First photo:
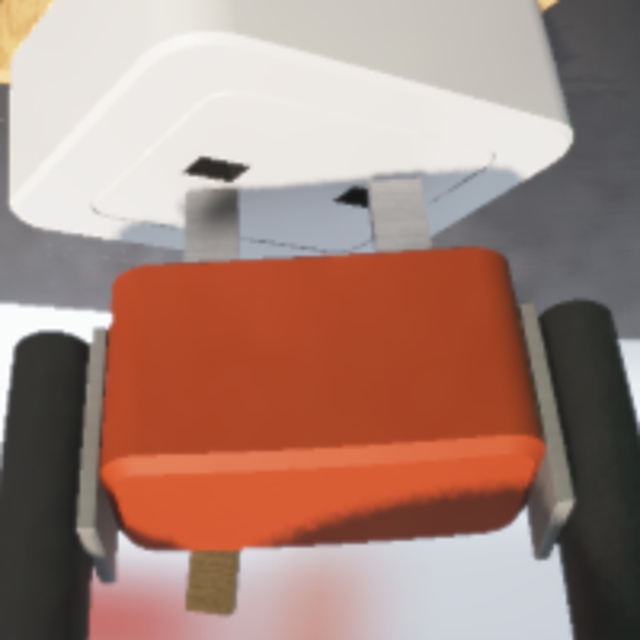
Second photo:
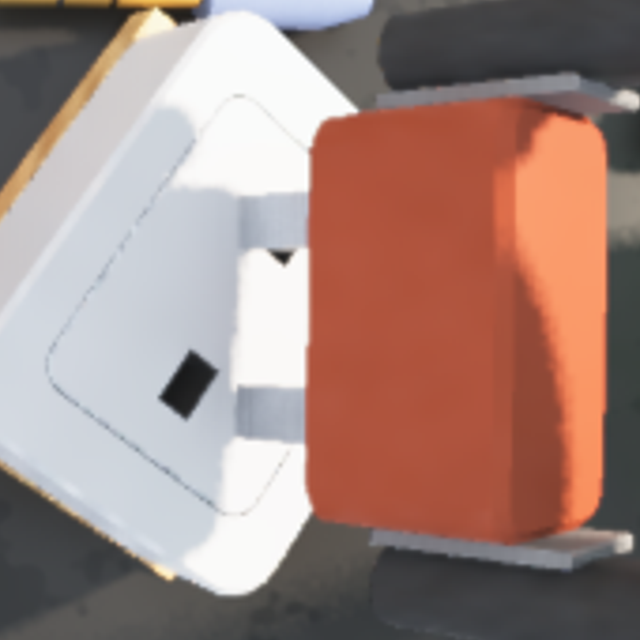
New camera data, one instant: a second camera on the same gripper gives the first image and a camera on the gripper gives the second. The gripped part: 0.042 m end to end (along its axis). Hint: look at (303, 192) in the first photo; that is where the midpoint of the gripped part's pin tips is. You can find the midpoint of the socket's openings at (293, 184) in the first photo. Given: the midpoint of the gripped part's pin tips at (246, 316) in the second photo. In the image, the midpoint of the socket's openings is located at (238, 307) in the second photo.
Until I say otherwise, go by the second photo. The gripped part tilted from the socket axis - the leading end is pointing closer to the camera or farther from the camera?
Closer

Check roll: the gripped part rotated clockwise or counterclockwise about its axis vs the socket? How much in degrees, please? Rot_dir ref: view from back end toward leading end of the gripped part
34° counterclockwise

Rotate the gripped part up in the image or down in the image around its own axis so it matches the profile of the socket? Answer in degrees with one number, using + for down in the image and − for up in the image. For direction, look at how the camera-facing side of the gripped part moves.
-34

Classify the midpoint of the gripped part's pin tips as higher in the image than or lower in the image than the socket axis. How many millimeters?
0.9 mm lower

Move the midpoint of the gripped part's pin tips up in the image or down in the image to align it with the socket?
Up
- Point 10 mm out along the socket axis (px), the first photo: (303, 260)
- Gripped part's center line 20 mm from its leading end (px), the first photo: (312, 329)
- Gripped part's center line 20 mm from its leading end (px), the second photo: (383, 318)
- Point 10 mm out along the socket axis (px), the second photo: (284, 313)
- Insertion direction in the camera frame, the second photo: [-0.53, -0.05, 0.85]
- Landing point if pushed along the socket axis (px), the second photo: (240, 316)
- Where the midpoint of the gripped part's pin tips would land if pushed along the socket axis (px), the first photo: (301, 182)
